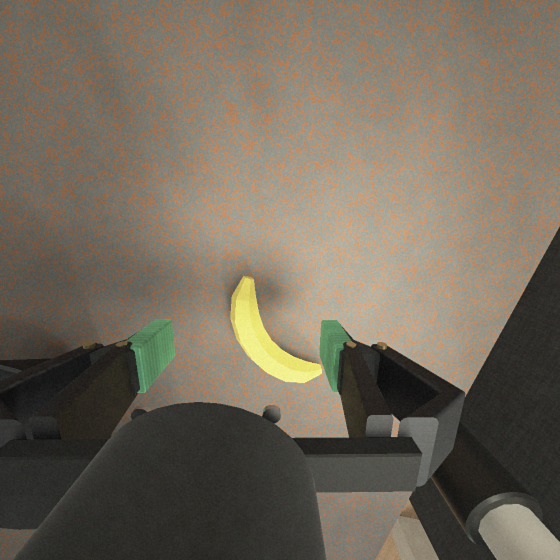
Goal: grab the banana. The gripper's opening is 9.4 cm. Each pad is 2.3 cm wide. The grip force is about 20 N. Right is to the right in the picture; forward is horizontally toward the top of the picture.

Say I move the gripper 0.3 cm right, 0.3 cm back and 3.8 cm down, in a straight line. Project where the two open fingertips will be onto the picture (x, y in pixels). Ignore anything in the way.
(199, 318) and (314, 319)

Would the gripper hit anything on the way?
No
